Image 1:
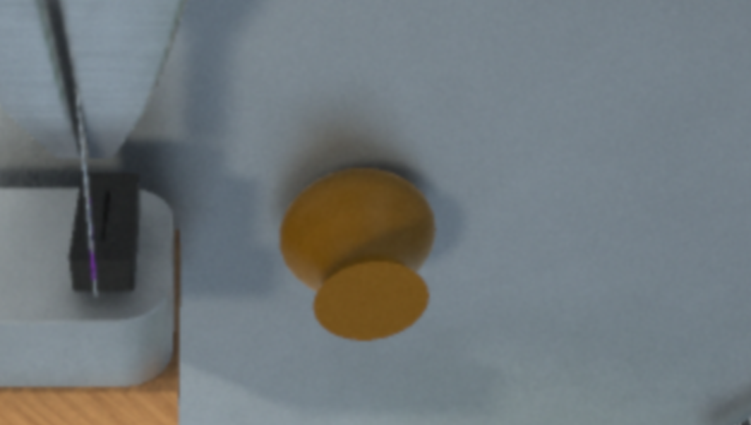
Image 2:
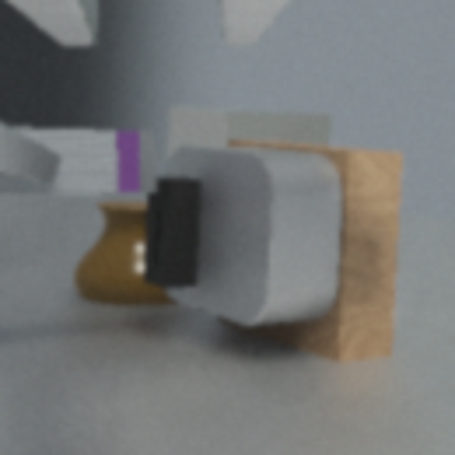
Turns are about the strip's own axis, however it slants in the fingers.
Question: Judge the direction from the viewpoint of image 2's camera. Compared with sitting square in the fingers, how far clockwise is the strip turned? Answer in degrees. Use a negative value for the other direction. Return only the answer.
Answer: -8

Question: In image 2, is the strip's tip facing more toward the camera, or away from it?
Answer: Away

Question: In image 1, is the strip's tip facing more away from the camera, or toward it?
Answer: Away

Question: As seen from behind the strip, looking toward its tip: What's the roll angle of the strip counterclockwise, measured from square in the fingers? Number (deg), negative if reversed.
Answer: 8
